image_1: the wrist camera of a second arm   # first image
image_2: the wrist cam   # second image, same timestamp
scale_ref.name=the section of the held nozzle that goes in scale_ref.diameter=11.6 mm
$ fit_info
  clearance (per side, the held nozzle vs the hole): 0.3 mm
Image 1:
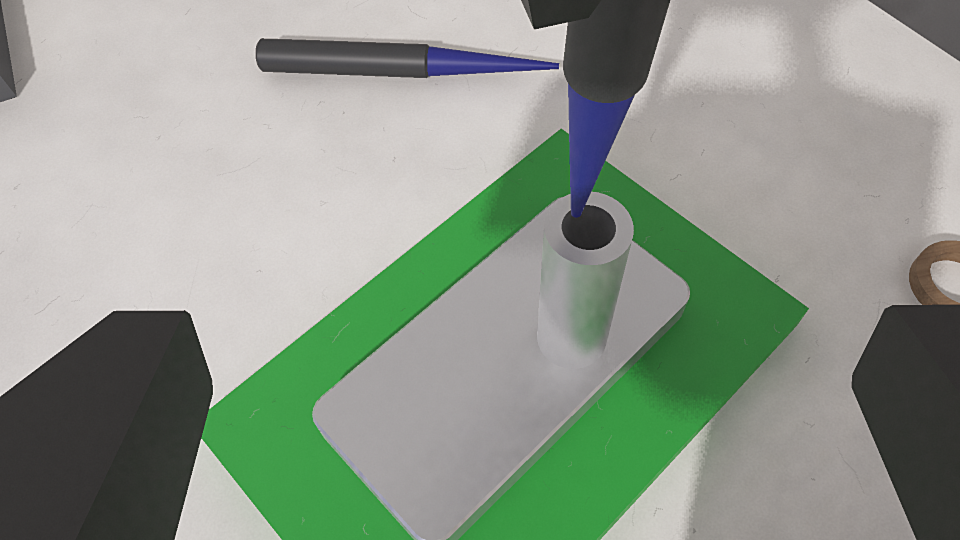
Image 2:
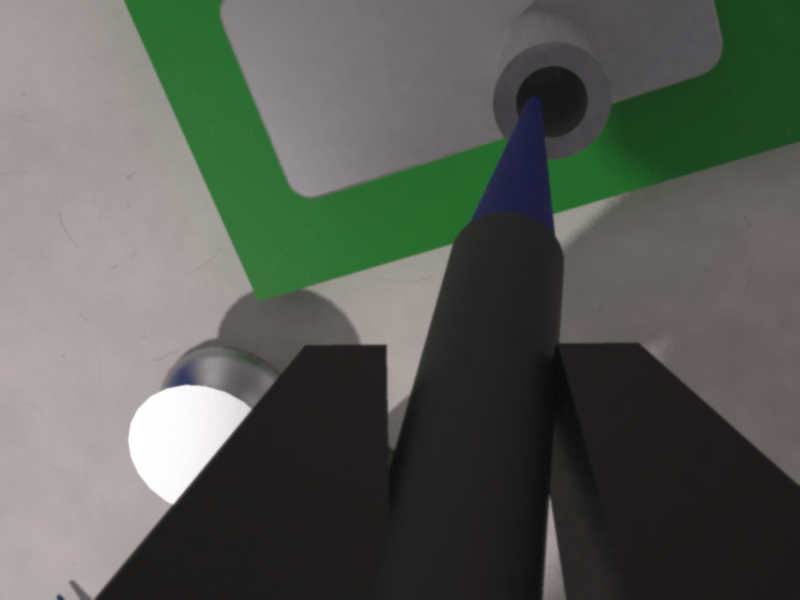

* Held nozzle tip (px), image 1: (576, 212)
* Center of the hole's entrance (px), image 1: (588, 227)
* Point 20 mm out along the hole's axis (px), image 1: (597, 172)
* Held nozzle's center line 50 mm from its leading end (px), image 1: (603, 76)
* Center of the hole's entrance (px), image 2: (551, 102)
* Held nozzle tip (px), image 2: (534, 103)
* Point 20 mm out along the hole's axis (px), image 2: (556, 128)
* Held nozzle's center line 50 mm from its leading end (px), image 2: (508, 251)
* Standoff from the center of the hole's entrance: 6 mm
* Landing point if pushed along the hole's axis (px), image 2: (533, 96)
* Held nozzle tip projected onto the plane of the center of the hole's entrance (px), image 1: (574, 228)

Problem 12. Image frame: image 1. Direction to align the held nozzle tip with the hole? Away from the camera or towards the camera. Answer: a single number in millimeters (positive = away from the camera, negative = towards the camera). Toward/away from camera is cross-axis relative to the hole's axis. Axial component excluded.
1

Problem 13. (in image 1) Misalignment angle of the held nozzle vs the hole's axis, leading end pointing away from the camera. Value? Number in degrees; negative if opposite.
10

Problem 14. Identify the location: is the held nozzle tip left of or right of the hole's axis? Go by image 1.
Left

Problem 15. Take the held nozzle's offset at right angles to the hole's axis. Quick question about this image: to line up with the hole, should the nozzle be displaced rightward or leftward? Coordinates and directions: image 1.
It should be displaced rightward.

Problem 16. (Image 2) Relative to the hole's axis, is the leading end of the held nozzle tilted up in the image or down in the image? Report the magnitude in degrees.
Up, 9°

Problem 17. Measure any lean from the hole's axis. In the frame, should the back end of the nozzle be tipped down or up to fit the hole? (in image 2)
up

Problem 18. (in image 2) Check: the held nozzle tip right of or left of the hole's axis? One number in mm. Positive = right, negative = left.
-3

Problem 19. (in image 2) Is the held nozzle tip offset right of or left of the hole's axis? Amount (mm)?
Left, 3 mm

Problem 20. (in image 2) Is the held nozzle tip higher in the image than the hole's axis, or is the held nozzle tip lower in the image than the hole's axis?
Higher

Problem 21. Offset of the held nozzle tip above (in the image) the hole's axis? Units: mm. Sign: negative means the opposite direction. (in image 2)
1
